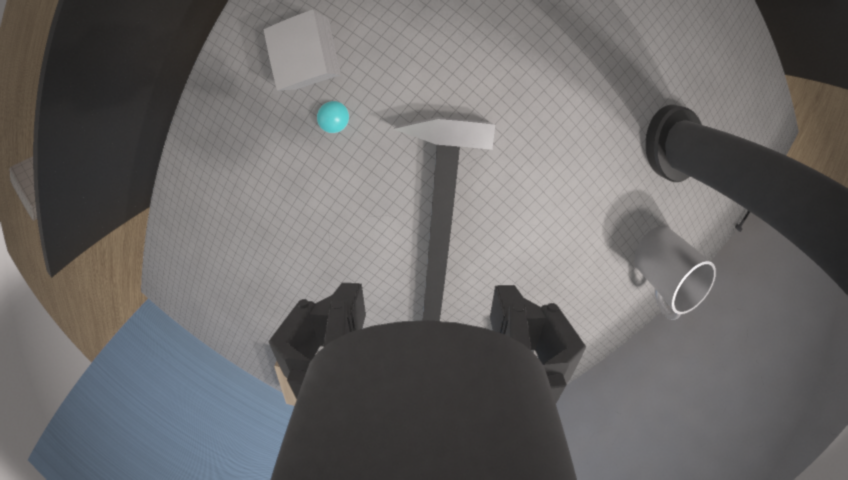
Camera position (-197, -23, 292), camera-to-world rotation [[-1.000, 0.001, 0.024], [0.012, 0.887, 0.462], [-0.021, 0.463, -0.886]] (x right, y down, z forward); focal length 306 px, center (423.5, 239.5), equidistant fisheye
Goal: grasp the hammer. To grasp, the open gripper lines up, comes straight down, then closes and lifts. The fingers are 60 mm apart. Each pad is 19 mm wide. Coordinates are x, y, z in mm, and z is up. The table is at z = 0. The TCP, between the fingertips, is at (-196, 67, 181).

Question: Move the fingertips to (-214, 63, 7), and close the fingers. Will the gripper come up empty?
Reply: No.

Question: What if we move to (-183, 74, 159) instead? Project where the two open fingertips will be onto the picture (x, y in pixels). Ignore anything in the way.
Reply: (351, 284) and (461, 286)

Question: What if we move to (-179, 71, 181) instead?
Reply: (332, 305) and (456, 309)

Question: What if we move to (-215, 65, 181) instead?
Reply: (403, 297) and (530, 297)

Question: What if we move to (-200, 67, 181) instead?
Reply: (372, 299) and (500, 301)

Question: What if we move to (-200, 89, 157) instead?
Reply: (384, 302) and (488, 304)

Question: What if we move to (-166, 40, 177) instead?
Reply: (297, 244) and (428, 246)

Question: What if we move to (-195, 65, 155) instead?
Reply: (371, 266) and (482, 268)

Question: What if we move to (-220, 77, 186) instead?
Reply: (415, 322) and (538, 321)
